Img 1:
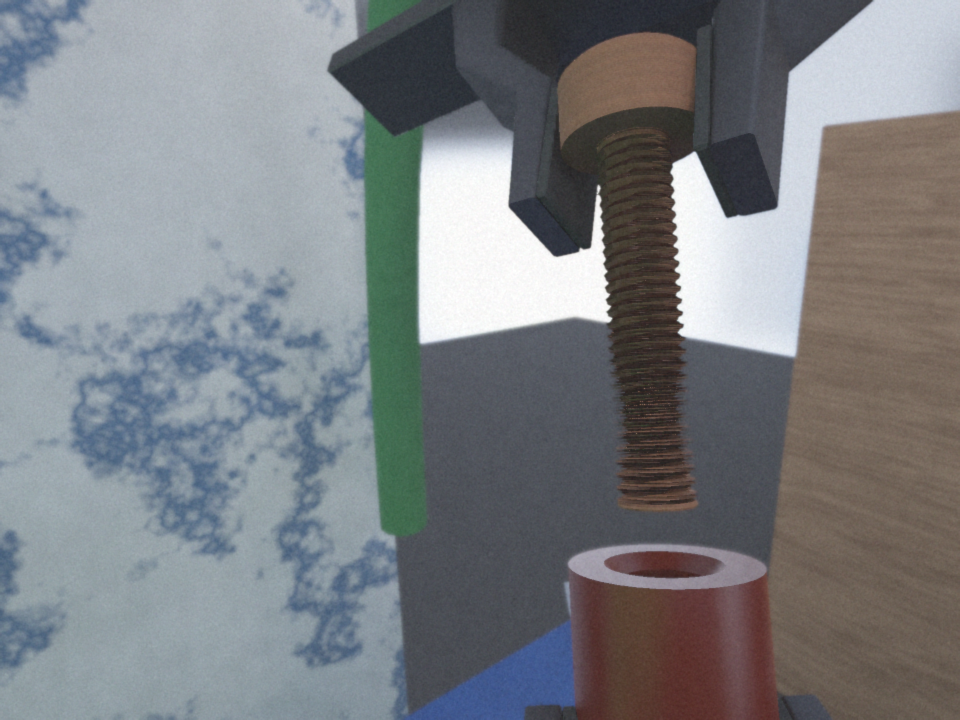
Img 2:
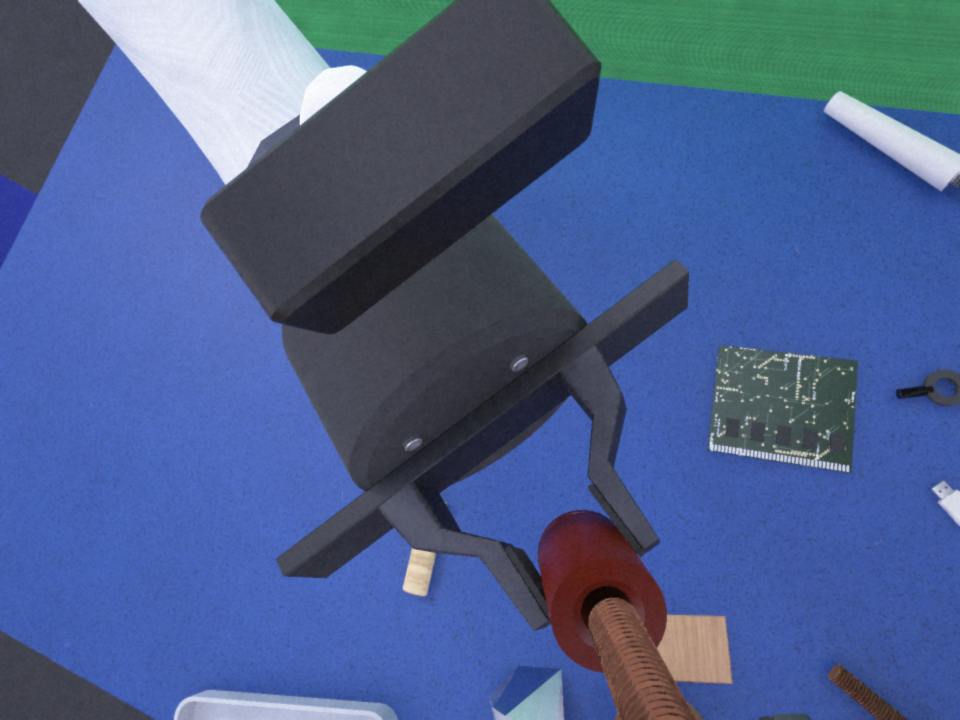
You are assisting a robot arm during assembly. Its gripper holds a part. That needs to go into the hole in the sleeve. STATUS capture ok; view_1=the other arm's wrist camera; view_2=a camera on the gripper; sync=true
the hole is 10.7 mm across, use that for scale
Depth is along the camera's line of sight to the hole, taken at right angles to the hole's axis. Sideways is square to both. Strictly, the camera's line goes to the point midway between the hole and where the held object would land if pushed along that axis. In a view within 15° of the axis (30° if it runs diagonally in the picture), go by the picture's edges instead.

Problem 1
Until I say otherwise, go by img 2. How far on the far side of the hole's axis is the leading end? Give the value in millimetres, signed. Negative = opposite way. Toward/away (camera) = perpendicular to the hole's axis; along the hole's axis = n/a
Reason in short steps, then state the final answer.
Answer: Img 2: leading end at [613, 622], hole at [608, 615]
Img 1: leading end at [657, 506], hole at [662, 563]
Let g be the gap along the axis, d the offset away from img 2's camera, and s the offset to the right in img 2
s ≈ 0.3 mm
In img 2 it looks 1.4 mm out along the axis: 0.44 g + 0.9 d = 1.4
In img 1 it looks 6.7 mm out along the axis: 0.98 g + 0.22 d - 0.01 s = 6.7
Solving: g = 7.3 mm, d = -2.0 mm
Answer: -2.0
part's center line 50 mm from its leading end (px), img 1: [631, 123]
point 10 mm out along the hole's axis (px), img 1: [657, 482]
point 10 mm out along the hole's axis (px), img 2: [619, 639]
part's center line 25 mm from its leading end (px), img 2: [647, 699]
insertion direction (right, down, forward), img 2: [0.01, -0.03, 1.00]
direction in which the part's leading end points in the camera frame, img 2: [0.01, -0.02, 1.00]
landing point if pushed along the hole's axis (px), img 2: [606, 605]
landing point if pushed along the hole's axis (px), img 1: [661, 567]
